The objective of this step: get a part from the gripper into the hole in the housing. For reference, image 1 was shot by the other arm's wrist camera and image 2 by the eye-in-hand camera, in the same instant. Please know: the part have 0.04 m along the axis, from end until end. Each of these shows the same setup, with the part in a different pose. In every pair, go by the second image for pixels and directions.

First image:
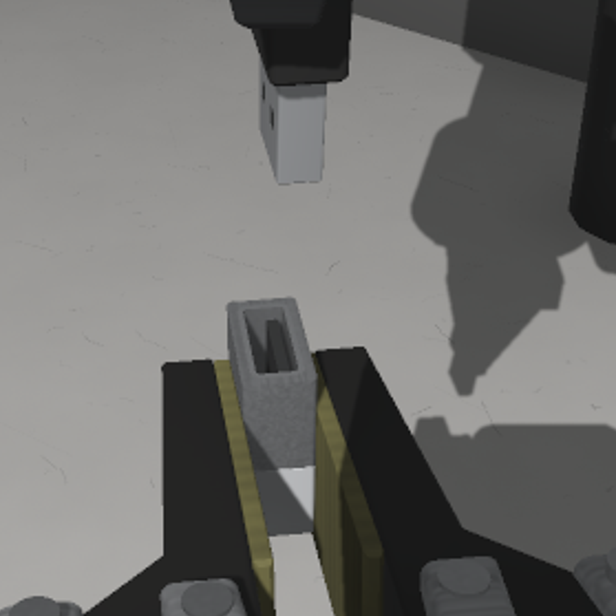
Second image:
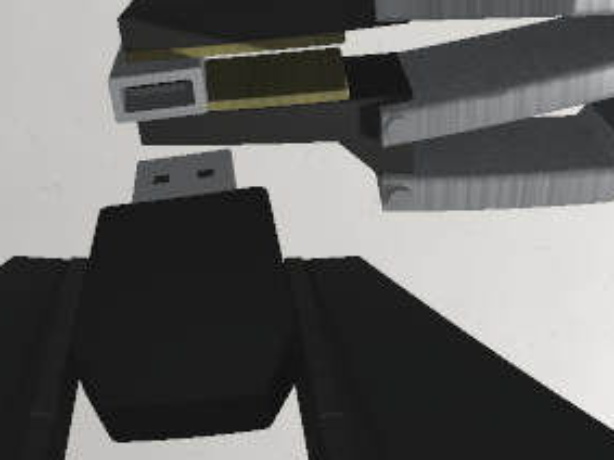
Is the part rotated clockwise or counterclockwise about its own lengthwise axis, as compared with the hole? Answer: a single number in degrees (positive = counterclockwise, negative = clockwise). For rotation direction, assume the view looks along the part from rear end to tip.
+0.7

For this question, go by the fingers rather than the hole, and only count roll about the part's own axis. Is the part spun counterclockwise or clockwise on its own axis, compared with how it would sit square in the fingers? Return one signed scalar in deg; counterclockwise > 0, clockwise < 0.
+9.2

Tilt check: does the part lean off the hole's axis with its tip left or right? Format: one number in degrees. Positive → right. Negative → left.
-0.7
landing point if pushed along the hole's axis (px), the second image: [188, 85]

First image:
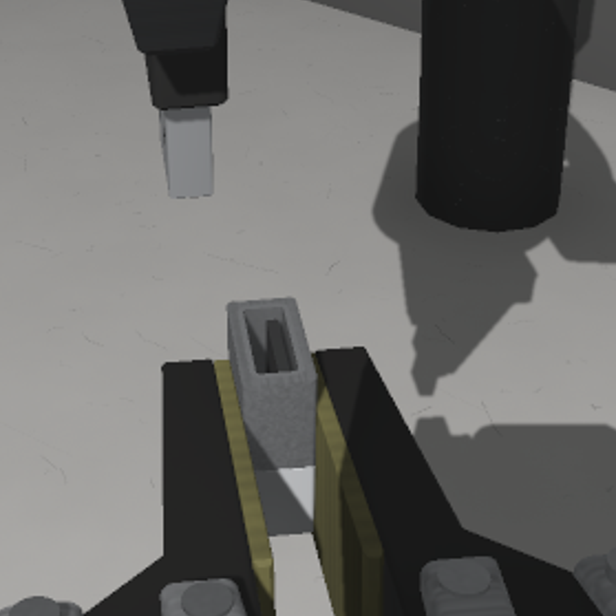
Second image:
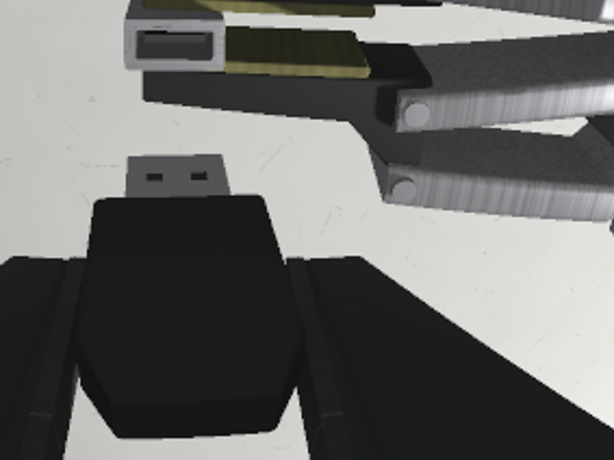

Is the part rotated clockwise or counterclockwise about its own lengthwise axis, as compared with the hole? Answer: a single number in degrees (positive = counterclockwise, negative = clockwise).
+0.7

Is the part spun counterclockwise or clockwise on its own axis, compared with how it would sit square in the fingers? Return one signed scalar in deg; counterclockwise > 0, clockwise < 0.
0.0

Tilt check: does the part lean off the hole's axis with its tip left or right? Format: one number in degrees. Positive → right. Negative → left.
-2.4
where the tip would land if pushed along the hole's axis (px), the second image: [175, 96]

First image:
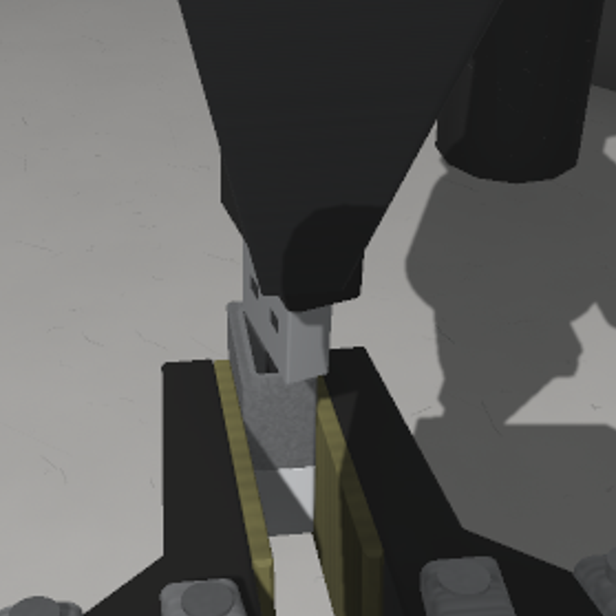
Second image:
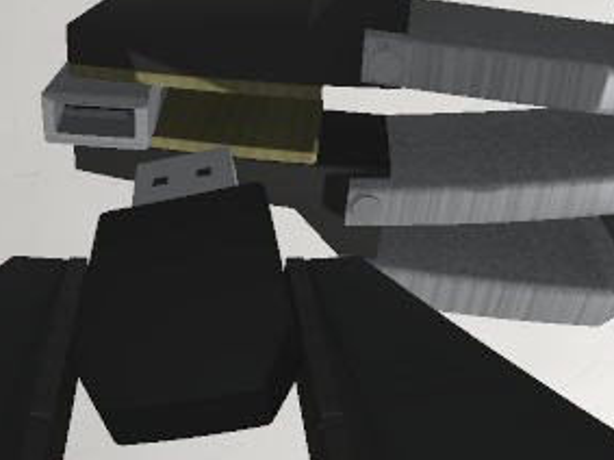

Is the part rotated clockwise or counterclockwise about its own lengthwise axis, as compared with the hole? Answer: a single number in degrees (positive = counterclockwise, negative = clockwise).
+13.8

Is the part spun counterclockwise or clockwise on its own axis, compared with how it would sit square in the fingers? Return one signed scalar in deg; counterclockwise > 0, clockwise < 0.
+13.8

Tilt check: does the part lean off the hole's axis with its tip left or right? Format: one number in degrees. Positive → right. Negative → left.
-5.5
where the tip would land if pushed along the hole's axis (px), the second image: [194, 130]

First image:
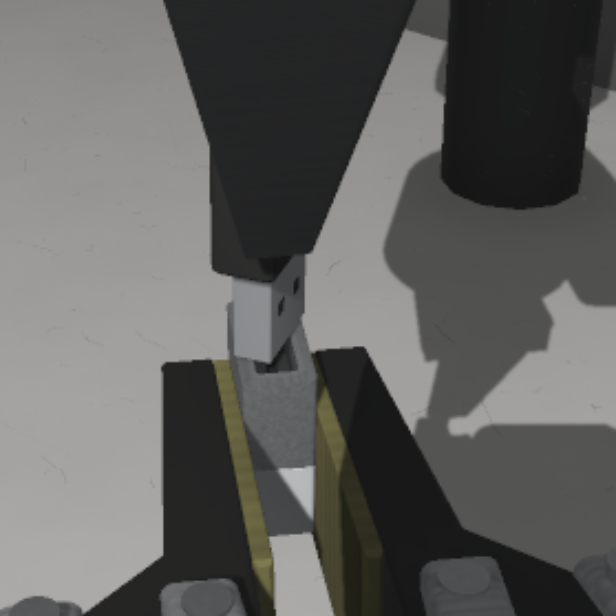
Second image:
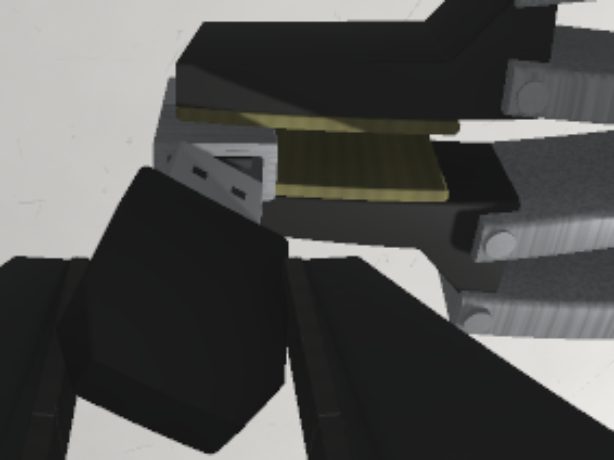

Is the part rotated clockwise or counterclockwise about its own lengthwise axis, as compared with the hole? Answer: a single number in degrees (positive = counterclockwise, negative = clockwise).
-28.2

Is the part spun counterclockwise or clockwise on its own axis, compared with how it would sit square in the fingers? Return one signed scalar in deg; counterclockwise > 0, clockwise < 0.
-28.4

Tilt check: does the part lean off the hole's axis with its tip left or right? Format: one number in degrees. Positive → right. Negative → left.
+5.4
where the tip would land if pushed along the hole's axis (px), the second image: [215, 172]
